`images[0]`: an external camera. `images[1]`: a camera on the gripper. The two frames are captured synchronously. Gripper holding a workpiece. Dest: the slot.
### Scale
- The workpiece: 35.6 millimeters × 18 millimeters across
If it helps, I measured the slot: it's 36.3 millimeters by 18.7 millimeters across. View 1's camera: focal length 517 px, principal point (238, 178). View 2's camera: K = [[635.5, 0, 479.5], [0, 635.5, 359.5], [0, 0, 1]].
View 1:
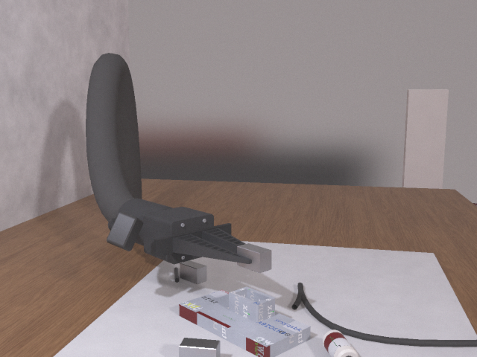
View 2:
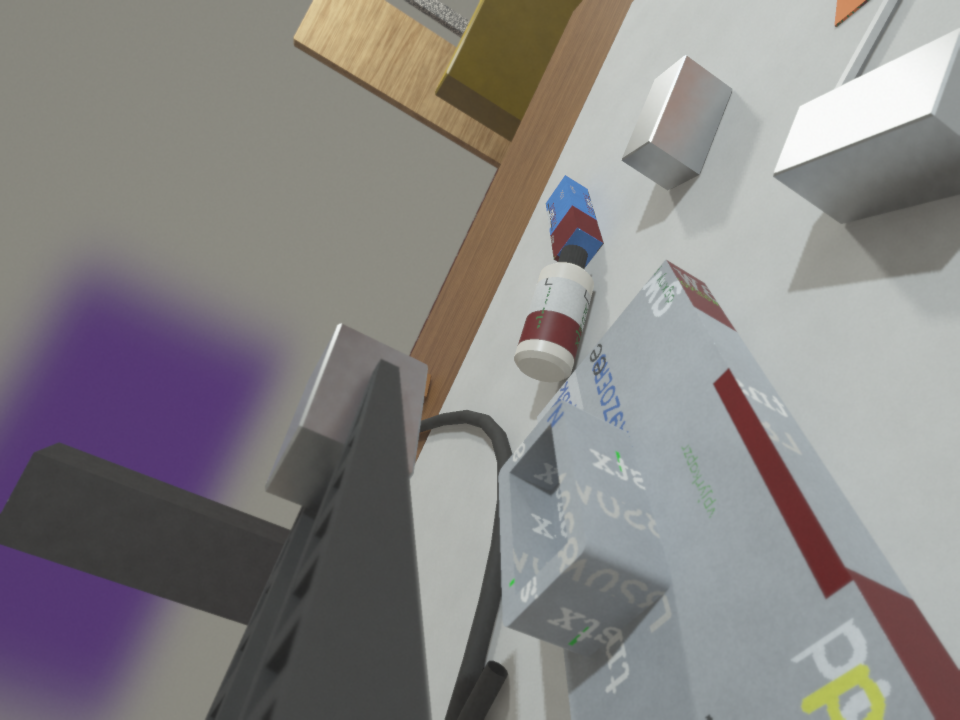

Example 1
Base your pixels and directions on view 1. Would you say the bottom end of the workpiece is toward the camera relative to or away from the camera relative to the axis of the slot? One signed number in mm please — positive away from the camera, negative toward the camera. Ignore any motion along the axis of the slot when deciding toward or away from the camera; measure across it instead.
-0.6

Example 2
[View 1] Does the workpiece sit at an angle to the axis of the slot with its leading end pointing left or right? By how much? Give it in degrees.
left, 0.2°
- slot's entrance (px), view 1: (251, 295)
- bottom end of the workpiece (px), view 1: (253, 267)
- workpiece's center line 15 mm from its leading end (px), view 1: (254, 254)
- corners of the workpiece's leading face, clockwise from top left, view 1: (237, 265), (248, 262), (270, 269), (259, 273)
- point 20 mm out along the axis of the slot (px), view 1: (251, 278)
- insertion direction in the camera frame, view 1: [0.00, 0.99, 0.16]
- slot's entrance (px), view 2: (534, 502)
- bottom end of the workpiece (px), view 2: (402, 442)
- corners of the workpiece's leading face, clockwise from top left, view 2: (427, 368), (413, 474), (373, 529), (394, 419)
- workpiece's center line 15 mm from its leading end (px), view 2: (337, 413)
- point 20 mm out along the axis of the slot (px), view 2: (455, 467)
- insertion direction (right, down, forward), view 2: [0.86, 0.43, 0.28]
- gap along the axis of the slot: 32.3 mm
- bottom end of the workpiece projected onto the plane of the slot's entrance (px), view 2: (531, 499)
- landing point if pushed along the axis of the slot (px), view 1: (253, 295)

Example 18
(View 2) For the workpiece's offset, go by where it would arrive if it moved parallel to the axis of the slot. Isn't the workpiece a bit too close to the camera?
No
